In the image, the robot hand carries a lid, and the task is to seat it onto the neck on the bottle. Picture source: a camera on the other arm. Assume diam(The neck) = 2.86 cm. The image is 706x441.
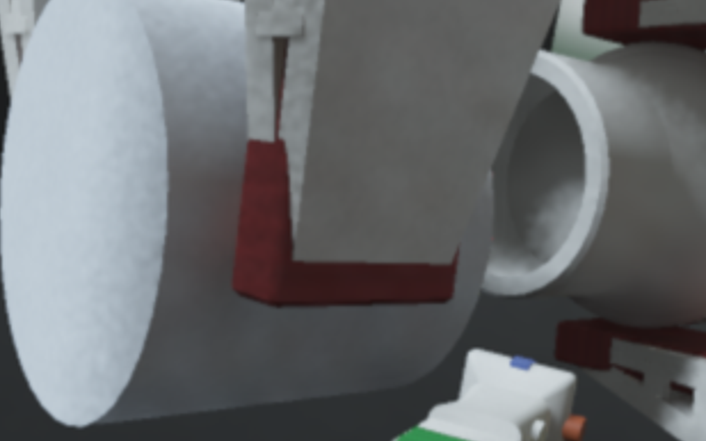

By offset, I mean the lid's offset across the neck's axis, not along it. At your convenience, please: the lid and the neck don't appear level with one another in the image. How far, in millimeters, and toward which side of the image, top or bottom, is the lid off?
Toward the bottom, 4.7 mm
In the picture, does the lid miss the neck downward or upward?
It misses downward in the picture.
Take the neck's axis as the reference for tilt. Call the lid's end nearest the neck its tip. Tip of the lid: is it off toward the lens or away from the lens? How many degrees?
Toward the lens, 3°
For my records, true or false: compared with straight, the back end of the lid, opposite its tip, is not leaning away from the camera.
False
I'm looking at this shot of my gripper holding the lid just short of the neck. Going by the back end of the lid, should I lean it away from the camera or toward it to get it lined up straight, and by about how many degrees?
Toward the camera, 3°
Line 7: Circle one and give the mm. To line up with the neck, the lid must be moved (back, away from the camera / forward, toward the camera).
Back, away from the camera, 3.6 mm
